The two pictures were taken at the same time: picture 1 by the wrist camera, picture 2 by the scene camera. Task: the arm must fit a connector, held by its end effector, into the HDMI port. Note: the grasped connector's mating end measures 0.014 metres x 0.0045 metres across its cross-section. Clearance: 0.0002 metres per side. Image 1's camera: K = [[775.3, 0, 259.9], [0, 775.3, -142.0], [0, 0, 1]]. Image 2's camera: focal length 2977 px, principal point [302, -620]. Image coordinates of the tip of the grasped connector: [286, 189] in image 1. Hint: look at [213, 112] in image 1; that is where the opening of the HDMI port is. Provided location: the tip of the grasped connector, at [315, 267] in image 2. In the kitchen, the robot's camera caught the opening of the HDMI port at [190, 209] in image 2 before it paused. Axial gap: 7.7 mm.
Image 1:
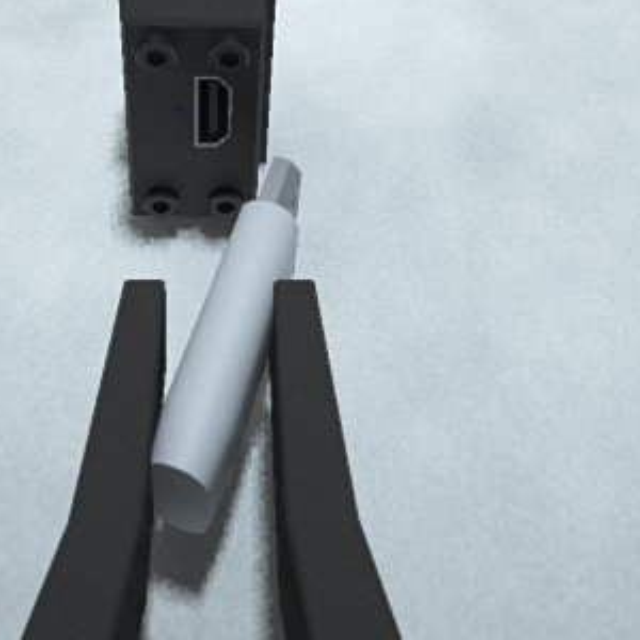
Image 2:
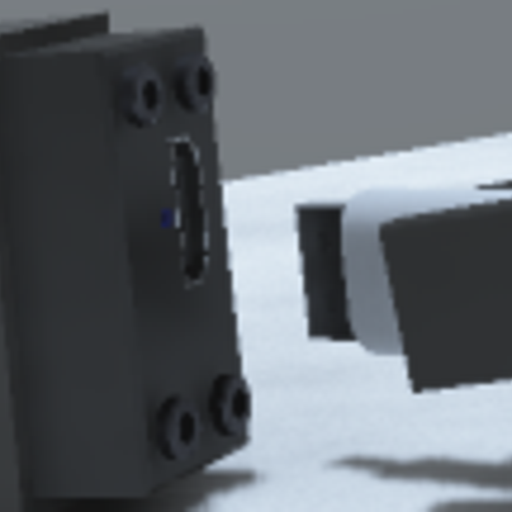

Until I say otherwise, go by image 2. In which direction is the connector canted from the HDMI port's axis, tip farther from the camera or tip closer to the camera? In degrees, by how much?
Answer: Farther, 19 degrees

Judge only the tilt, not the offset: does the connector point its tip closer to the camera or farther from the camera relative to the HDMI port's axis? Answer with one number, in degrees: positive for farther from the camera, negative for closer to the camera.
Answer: 19

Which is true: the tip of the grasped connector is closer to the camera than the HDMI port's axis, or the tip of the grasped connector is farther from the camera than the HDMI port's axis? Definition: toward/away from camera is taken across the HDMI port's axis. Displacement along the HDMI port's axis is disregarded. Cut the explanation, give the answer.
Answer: Farther

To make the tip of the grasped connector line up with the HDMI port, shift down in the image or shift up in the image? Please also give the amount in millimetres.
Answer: Up, 6.7 mm

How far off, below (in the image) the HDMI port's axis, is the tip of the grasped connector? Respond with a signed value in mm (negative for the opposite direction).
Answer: 6.7
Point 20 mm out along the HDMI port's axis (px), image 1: [208, 222]
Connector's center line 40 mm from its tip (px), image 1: [188, 469]
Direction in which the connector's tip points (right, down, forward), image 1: [0.31, -0.45, 0.84]
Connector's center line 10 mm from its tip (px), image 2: [379, 270]
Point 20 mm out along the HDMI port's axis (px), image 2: [357, 199]
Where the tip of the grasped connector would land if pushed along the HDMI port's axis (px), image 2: [253, 270]
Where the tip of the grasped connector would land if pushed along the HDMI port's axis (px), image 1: [283, 149]
